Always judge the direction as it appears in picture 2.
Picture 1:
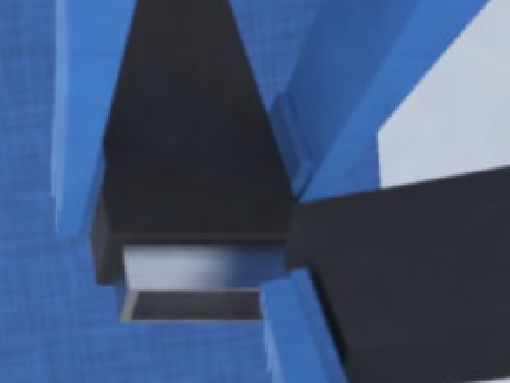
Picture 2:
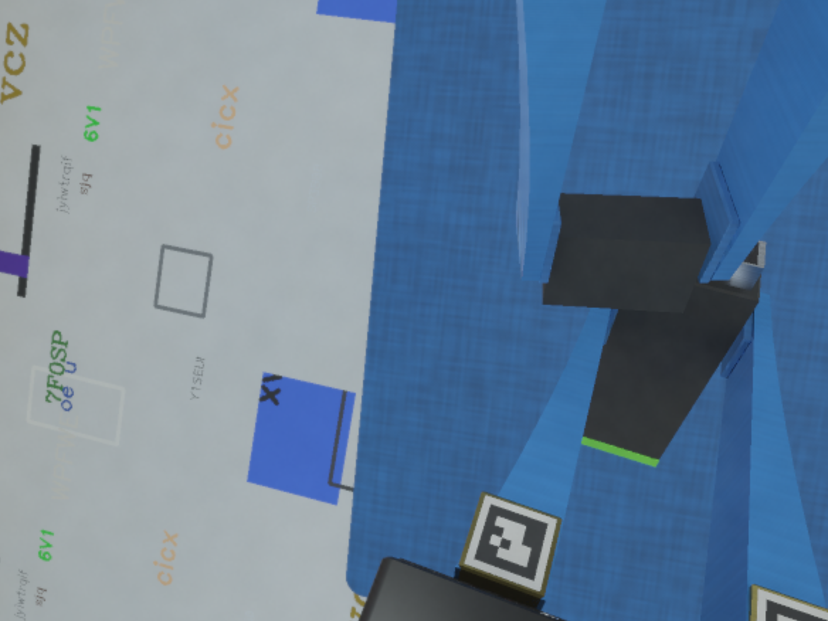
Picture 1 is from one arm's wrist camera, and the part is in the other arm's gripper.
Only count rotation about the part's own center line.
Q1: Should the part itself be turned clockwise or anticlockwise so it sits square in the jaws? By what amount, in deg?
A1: 6° anticlockwise

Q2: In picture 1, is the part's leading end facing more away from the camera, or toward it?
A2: away
